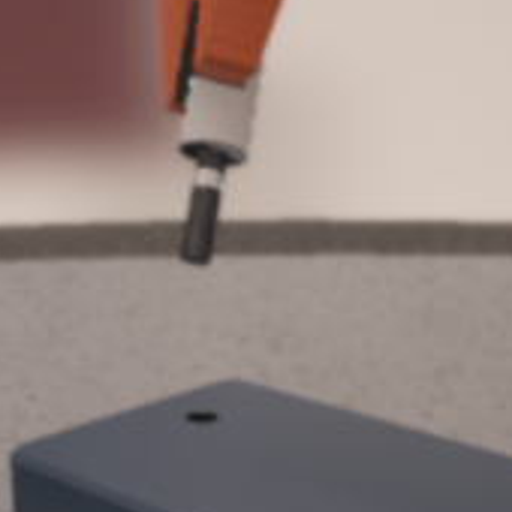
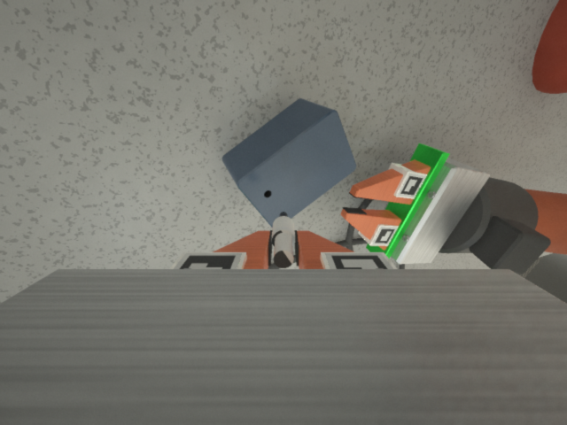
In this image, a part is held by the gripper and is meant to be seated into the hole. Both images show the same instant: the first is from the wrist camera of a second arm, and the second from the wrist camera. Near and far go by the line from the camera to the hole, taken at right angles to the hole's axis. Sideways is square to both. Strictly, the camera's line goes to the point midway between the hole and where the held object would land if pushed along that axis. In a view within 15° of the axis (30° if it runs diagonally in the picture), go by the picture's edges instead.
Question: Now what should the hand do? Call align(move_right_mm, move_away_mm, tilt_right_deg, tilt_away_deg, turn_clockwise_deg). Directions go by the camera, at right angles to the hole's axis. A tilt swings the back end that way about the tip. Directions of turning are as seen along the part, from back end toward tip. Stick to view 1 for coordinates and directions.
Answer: align(0.9, 0.5, -9, -27, 0)
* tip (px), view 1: (194, 261)
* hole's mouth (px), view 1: (202, 417)
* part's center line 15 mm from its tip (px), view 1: (214, 147)
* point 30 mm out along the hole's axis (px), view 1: (202, 180)
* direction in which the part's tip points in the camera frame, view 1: [-0.16, 0.98, -0.08]
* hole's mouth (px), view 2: (267, 194)
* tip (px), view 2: (283, 215)
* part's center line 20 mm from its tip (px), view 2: (283, 231)
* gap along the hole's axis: 20.1 mm
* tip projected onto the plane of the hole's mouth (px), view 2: (268, 195)
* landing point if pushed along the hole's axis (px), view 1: (195, 418)
